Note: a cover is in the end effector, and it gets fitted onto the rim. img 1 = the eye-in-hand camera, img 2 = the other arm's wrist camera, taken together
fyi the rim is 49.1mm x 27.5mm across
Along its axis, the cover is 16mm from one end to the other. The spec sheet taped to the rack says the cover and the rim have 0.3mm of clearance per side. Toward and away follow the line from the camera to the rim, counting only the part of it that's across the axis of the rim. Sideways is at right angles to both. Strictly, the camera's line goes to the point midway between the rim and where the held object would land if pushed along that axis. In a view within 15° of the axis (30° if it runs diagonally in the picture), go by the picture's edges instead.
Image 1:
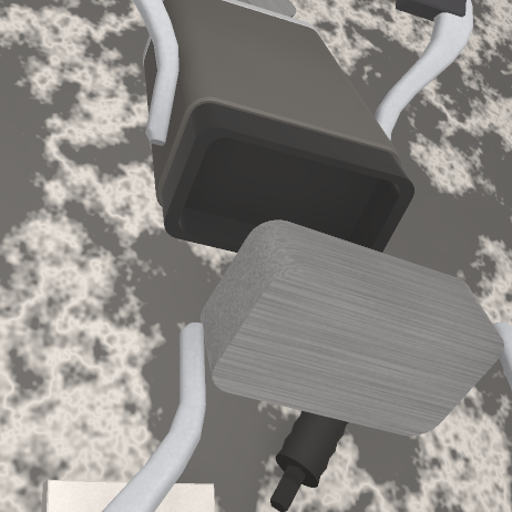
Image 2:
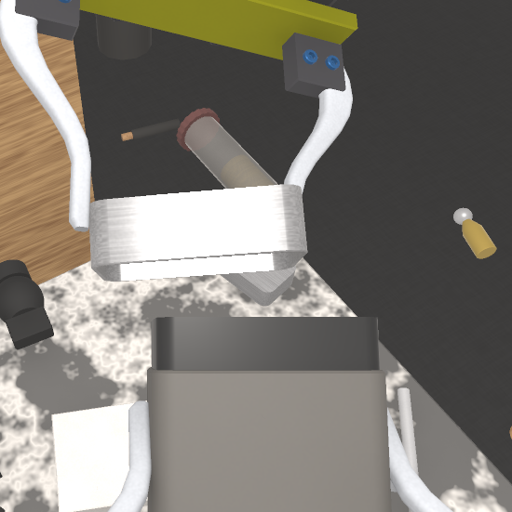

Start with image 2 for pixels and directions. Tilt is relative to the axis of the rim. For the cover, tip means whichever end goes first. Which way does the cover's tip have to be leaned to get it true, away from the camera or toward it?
Away
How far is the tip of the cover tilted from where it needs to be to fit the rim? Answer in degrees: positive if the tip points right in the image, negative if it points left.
+3°
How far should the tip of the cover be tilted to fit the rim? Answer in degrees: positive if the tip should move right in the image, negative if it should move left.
-3°
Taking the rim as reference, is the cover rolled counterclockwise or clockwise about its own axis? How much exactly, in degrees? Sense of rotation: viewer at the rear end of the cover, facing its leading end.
6° clockwise
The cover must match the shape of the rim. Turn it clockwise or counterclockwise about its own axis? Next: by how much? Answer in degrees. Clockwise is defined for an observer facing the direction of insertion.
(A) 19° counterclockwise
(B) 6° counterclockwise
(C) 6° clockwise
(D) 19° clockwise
B
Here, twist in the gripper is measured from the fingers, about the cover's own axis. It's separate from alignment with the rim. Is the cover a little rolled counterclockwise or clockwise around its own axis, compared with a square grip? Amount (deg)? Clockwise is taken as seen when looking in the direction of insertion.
26° clockwise
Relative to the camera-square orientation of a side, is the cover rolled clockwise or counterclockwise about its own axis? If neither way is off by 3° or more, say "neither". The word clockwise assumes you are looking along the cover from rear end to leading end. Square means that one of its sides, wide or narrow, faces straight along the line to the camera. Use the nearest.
neither
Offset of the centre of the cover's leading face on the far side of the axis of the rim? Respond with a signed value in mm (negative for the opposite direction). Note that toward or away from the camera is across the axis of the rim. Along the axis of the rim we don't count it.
9.5
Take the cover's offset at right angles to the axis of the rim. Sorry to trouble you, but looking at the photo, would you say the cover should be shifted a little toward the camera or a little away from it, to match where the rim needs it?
toward
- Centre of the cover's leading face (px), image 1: [336, 305]
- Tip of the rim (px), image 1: [289, 208]
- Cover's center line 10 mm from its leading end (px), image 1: [350, 339]
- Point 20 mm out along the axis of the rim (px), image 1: [310, 265]
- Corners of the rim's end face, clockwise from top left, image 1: [201, 122], [421, 182], [365, 283], [158, 234]
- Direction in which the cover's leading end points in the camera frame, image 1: [-0.11, -0.54, 0.83]
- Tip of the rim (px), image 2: [256, 319]
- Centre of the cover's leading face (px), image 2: [197, 267]
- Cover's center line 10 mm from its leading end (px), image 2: [194, 230]
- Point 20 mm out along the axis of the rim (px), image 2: [254, 236]
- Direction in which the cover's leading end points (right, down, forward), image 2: [0.05, 0.99, -0.14]
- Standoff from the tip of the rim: 13.9 mm
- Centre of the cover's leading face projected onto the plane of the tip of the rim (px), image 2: [198, 321]
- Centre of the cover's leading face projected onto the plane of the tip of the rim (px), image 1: [320, 264]
